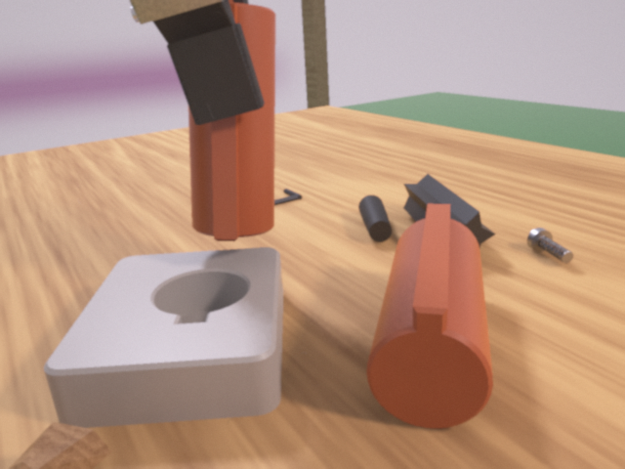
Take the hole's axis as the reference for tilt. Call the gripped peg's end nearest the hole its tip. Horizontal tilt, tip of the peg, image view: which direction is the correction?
Right
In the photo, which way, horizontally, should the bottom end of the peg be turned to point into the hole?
Right
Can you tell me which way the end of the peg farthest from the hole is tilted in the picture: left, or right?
Right
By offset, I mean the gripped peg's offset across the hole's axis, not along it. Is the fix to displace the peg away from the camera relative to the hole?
No
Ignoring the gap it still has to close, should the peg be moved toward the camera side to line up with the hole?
Yes
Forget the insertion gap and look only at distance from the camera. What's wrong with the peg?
Too far from the camera.
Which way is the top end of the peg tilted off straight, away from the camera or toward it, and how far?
Away from the camera, 6 degrees
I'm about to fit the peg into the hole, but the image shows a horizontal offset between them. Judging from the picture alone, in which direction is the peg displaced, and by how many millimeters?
Right, 15.6 mm.
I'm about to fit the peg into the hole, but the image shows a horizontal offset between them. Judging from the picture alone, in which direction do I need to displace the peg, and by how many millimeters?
Left, 15.6 mm.
